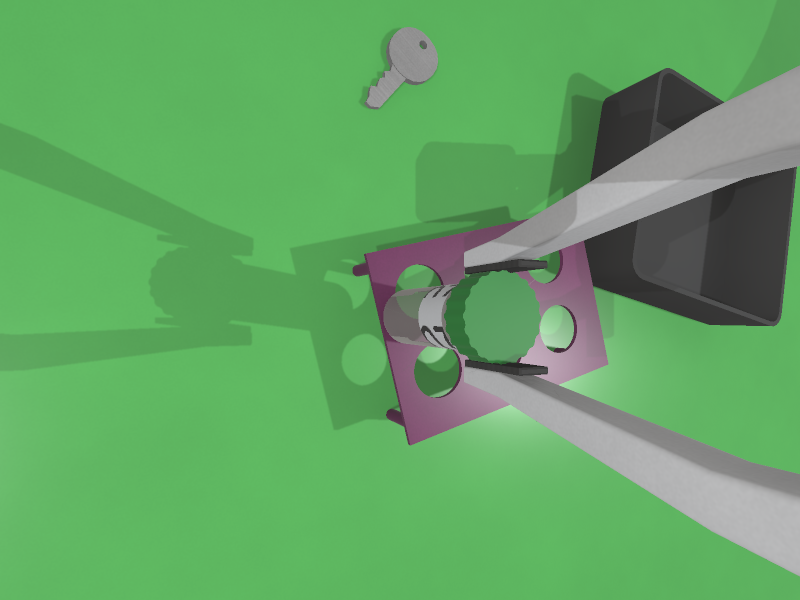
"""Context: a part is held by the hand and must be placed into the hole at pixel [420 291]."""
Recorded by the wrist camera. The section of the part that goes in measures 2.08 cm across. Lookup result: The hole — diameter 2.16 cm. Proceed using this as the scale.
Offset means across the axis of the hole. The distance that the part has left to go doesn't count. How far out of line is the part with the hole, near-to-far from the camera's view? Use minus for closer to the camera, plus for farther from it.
-6 mm
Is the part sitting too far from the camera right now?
No
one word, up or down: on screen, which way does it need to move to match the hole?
up
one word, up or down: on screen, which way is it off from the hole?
down
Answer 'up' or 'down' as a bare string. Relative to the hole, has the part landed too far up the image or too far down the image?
down
